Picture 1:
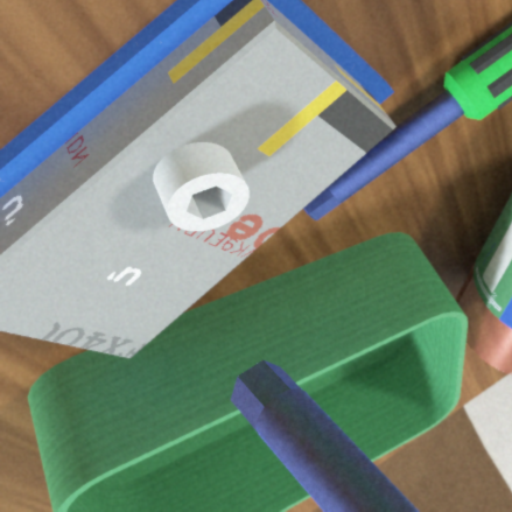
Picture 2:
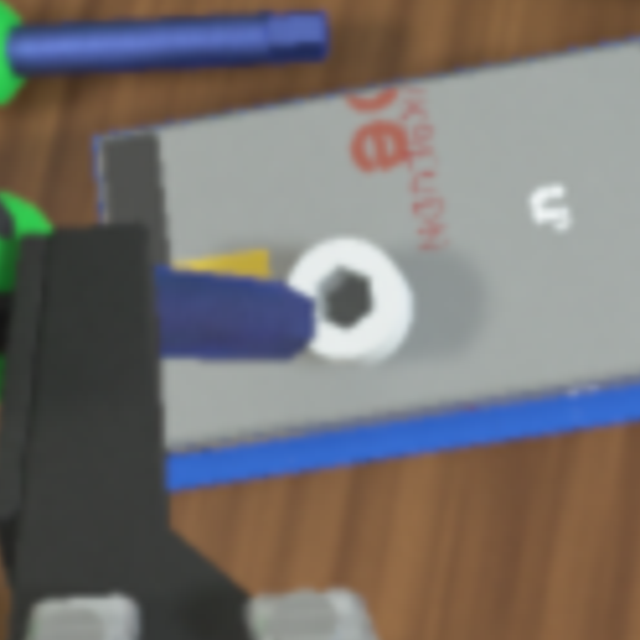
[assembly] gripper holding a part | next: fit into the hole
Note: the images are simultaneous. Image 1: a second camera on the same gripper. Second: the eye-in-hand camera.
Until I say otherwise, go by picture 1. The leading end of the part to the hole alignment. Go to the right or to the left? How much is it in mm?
6.3 mm right
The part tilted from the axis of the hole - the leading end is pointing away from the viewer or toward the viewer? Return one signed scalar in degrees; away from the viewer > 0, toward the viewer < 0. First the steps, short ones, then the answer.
If it were straight, the part would be seen about 59° from end-on
It's seen about 49° from end-on
Its rear end leans 59 - 49 = 10° toward the viewer, so its leading end points away from the viewer
Answer: 10
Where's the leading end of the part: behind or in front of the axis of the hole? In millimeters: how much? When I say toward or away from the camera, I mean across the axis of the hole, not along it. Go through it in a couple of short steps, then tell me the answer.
Picture 1: leading end at (254, 381), hole at (209, 202)
Picture 2: leading end at (287, 321), hole at (343, 297)
Let g be the gap along the axis, d the offset away from picture 1's camera, and s the offset to the right in picture 1
s ≈ -6.3 mm
In picture 1 it looks 33.4 mm out along the axis: 0.72 g + 0.69 d + 0.02 s = 33.4
In picture 2 it looks 6.9 mm across the axis (down is positive): -0.93 d + 0.37 s = 6.9
Solving: g = 56.1 mm, d = -9.9 mm
Answer: 9.9 mm in front
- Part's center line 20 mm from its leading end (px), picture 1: (314, 447)
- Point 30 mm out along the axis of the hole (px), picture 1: (252, 292)
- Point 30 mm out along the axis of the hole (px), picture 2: (308, 264)
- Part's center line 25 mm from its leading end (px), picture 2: (186, 314)
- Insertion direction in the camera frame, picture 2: [0.18, 0.30, 0.94]
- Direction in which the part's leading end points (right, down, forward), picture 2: [0.43, 0.19, 0.88]
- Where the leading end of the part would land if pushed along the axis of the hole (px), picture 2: (358, 372)
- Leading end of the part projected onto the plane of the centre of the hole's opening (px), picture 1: (168, 185)
